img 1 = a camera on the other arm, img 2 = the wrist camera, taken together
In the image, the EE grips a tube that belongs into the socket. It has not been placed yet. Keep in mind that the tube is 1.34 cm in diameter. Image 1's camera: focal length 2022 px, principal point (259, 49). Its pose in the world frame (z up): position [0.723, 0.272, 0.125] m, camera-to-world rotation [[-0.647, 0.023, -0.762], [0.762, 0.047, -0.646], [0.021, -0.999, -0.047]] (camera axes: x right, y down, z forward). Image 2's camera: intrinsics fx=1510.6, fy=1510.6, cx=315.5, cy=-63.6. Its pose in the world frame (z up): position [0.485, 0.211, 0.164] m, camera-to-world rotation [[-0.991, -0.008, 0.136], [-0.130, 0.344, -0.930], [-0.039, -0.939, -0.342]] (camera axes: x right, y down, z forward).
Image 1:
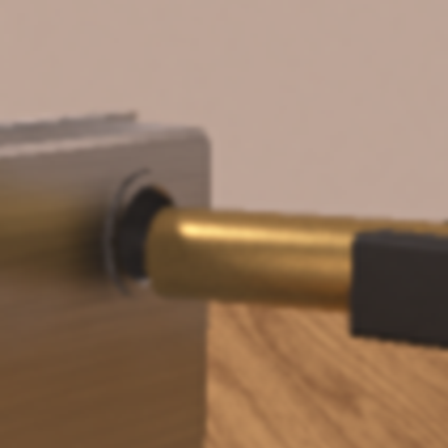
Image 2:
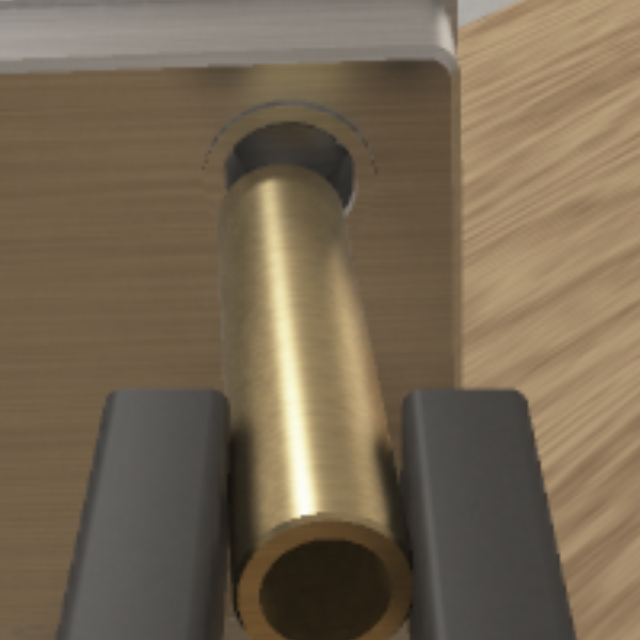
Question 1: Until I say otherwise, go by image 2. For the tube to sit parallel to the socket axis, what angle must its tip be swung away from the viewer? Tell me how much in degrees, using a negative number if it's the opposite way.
-2
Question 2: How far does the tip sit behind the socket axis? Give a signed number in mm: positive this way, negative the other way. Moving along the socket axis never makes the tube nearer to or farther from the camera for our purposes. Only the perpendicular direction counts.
2.2
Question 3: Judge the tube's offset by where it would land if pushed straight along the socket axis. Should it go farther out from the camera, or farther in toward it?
Farther in toward the camera, 2.2 mm.
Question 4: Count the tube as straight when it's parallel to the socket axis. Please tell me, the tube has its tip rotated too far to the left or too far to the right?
Too far to the left.
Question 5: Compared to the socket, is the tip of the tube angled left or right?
Left.
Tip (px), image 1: (169, 252)
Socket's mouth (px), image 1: (149, 234)
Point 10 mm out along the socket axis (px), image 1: (205, 240)
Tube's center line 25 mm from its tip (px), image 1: (324, 263)
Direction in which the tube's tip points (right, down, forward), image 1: [-0.88, -0.01, 0.47]
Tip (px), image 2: (280, 221)
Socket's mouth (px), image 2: (289, 183)
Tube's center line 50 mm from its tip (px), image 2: (321, 554)
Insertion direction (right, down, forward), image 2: [0.00, -0.34, 0.94]
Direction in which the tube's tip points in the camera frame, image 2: [-0.08, -0.31, 0.95]
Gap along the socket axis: 4.3 mm
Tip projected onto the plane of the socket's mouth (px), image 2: (281, 200)
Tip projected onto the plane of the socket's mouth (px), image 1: (145, 249)
